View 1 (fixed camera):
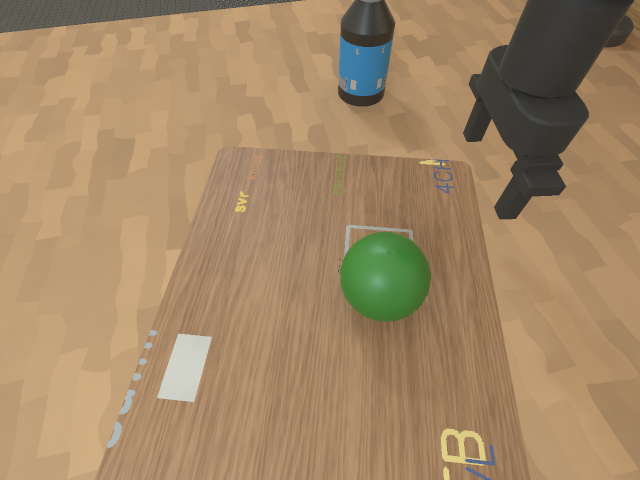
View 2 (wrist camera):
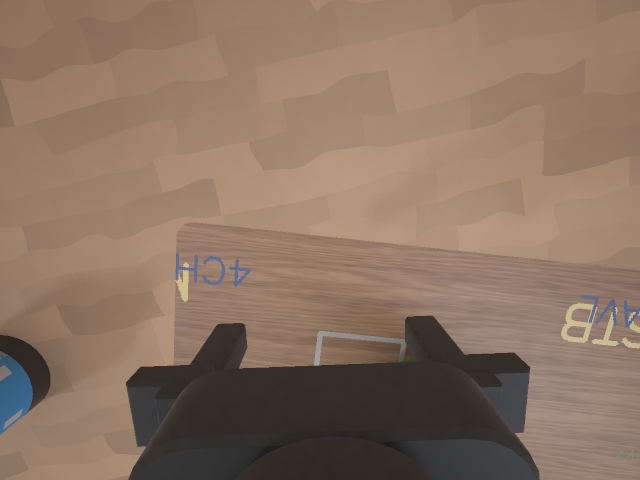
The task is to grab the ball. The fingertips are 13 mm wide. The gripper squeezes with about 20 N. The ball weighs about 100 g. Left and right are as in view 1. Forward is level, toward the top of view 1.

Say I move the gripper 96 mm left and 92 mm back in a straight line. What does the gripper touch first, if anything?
Nothing
